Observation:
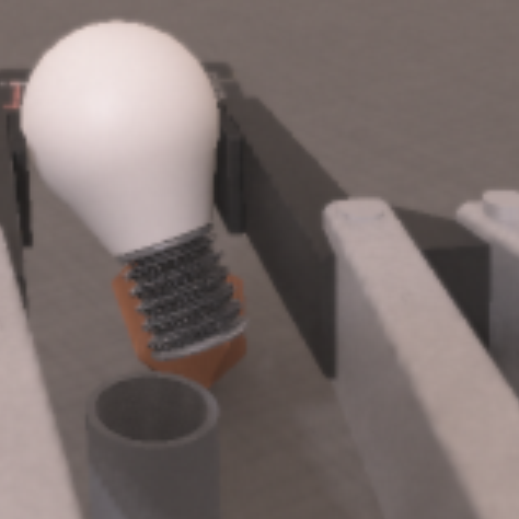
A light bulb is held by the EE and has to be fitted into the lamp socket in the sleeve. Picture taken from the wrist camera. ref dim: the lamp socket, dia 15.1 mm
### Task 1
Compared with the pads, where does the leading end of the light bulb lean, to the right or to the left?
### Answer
right
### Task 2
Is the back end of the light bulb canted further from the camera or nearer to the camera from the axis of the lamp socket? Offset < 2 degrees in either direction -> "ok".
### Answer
further
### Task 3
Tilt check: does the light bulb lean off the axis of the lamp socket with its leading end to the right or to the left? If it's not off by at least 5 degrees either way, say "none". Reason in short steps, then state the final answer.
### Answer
Leading end at (201, 343)
30 mm back along its center line: (119, 122)
If it were straight, that would be at (196, 123)
The difference has a component of 76.9 px to the left
At about 7.78 px/mm, that's 76.9 / 7.78 = 9.9 mm
Its back end leans asin(9.9 / 30) = 19° that way, so its leading end points to the right
So: right
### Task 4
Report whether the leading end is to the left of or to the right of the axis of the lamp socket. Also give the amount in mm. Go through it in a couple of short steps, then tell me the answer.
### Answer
Leading end at (201, 343), lamp socket at (151, 407)
Gap along the axis ≈ 11.0 mm
Pushed straight in, it lands at (204, 420)
Its miss has a component of 52.5 px to the right
Scale that way ≈ 7.65 px/mm
Offset = 52.5 / 7.65 = 6.9 mm
So: right, 6.9 mm
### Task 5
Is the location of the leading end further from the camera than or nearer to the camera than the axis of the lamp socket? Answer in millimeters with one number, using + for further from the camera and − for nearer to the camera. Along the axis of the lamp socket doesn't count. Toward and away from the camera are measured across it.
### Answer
-2.6
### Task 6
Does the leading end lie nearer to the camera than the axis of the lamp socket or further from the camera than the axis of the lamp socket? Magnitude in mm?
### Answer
nearer, 2.6 mm
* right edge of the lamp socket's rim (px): (208, 409)
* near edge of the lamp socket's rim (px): (151, 441)
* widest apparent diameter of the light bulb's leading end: 104 px
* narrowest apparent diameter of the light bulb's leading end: 16 px
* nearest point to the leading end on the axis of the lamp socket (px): (148, 332)
